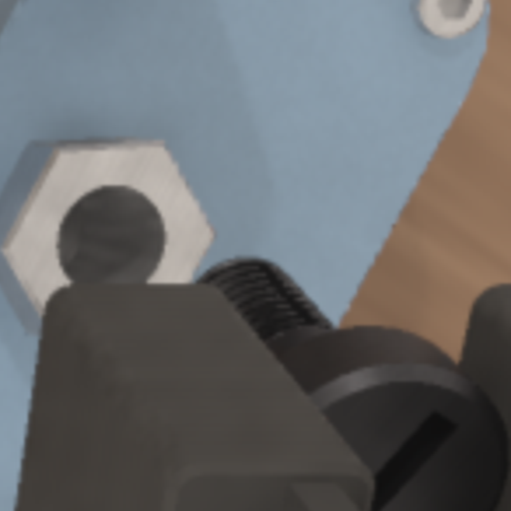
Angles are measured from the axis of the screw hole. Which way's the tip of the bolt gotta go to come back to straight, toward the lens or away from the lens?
Toward

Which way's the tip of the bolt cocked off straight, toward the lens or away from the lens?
Away

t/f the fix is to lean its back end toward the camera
false

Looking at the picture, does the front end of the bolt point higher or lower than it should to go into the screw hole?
higher

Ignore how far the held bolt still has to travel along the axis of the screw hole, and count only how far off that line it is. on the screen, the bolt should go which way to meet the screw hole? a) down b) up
b

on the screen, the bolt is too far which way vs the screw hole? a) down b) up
a

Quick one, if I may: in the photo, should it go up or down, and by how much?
Up, 3 mm

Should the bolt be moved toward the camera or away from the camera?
toward the camera

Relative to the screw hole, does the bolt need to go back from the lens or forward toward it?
Forward toward the lens, 4 mm.

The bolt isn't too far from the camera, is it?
Yes, it is.
